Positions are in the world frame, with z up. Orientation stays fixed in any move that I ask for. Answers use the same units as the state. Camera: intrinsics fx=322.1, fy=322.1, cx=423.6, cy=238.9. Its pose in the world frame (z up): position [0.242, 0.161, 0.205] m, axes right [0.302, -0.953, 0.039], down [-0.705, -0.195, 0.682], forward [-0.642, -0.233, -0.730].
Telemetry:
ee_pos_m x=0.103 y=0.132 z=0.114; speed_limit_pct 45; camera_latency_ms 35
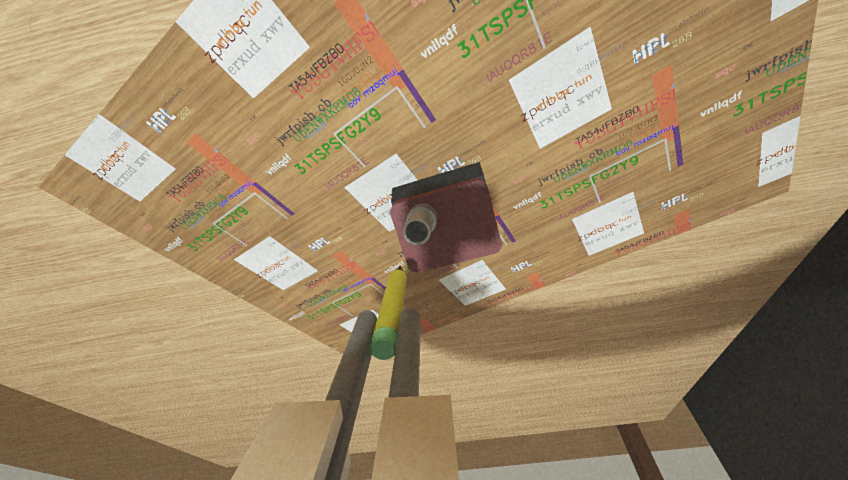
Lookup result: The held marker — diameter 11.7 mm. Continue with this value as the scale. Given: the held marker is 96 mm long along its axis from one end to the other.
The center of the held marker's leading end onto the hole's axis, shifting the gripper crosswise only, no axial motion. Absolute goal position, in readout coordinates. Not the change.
x=0.128 y=0.128 z=0.105

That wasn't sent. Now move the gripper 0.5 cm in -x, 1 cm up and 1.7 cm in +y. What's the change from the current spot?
x=-0.005 y=0.017 z=0.010
